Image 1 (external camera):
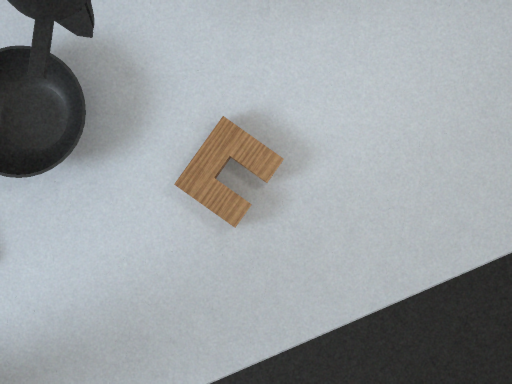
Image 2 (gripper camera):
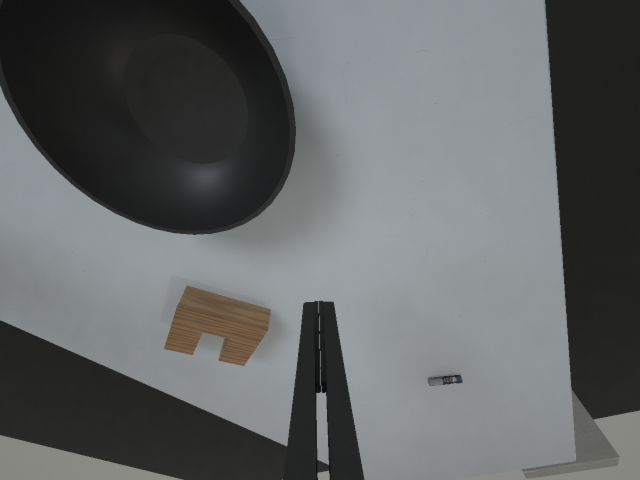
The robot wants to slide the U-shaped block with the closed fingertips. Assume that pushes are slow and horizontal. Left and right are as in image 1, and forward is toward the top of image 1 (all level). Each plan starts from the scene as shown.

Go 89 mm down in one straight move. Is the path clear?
Yes.

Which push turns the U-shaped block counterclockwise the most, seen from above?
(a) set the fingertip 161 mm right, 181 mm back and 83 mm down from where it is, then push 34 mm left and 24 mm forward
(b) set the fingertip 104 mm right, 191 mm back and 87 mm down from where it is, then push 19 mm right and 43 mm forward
(b)

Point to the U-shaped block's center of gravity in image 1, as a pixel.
(226, 170)
